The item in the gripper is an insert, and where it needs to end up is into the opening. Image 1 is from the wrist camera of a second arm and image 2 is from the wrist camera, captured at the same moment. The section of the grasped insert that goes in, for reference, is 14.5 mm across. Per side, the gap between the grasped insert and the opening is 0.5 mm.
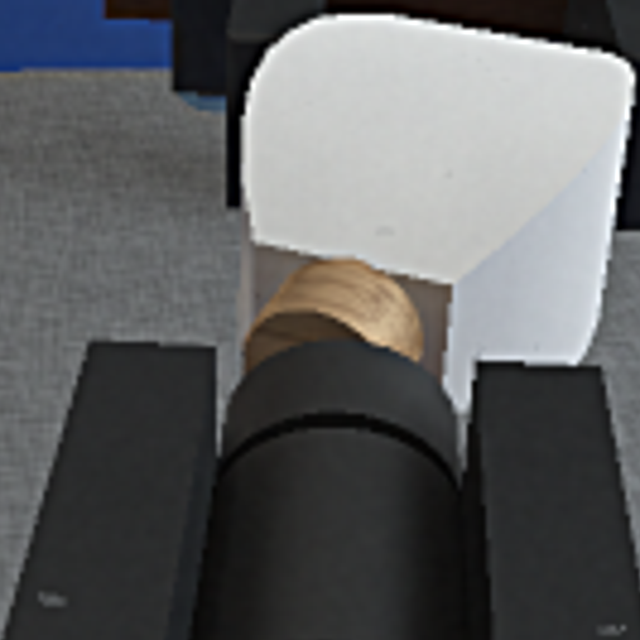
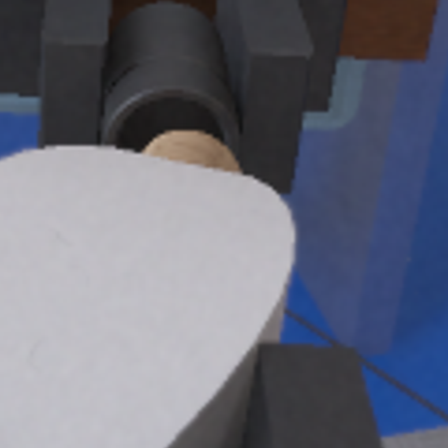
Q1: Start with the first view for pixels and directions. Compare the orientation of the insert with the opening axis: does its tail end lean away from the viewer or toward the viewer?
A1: Away
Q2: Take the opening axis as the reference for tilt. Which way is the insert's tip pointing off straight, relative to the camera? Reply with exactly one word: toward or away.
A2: toward
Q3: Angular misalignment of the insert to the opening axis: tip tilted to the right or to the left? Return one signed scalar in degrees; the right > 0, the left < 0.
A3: -18
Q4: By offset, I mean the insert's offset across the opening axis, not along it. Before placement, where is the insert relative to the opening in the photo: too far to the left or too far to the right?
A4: It's too far to the left.
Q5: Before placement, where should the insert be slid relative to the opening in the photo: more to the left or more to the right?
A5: It should be slid more to the right.
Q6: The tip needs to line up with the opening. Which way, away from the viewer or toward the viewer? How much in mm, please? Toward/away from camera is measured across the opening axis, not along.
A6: Away, 0.1 mm
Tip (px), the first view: (315, 377)
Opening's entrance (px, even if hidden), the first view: (340, 431)
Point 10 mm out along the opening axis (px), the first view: (344, 360)
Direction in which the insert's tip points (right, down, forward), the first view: [-0.33, 0.45, -0.83]
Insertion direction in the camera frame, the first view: [-0.04, 0.53, -0.85]
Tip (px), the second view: (191, 175)
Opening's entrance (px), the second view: (171, 150)
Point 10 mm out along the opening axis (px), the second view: (173, 185)
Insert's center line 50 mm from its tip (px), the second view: (66, 408)
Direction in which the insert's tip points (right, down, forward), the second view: [0.34, -0.52, 0.79]
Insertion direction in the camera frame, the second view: [0.04, -0.52, 0.85]
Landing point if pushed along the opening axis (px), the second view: (189, 151)
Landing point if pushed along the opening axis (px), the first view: (311, 429)
